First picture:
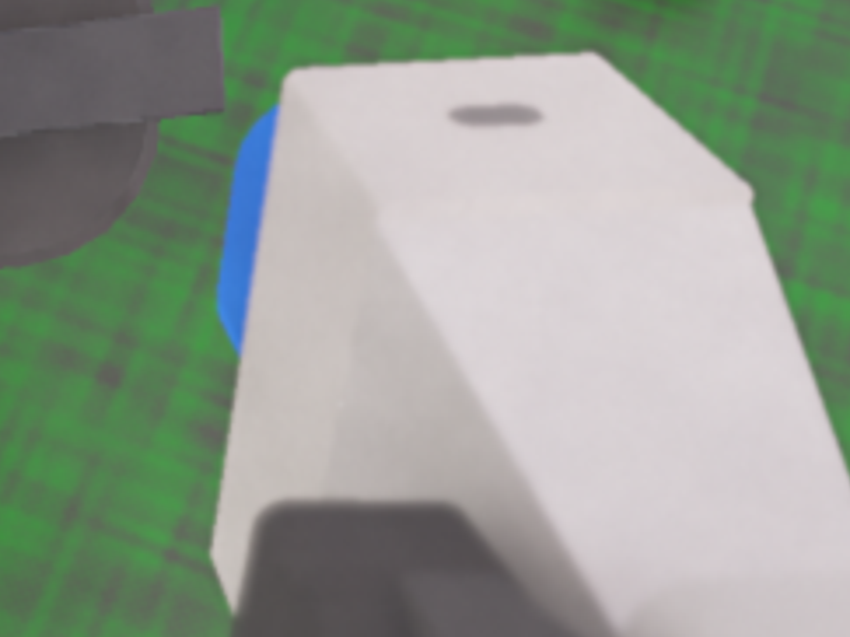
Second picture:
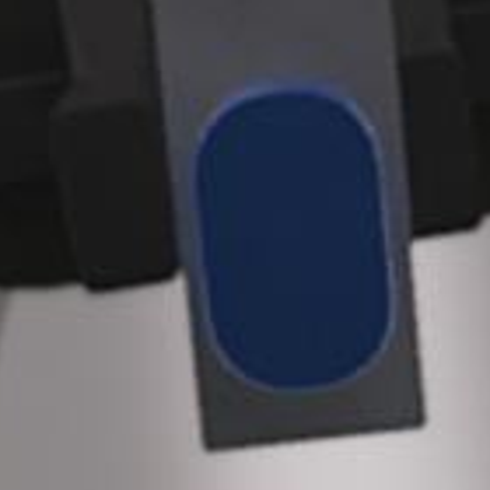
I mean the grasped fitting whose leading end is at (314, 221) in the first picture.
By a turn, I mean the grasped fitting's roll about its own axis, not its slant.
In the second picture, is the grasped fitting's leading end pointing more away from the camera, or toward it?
Toward

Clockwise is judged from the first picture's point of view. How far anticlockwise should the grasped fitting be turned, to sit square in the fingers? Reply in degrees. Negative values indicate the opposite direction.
-4

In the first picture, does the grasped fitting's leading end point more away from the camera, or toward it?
Away

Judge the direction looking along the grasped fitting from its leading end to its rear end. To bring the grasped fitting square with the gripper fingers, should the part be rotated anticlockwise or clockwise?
Anticlockwise

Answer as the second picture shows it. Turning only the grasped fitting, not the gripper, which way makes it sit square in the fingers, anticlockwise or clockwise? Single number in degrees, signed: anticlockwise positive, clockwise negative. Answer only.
+4

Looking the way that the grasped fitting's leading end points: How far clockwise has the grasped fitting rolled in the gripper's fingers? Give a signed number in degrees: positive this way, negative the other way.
-4
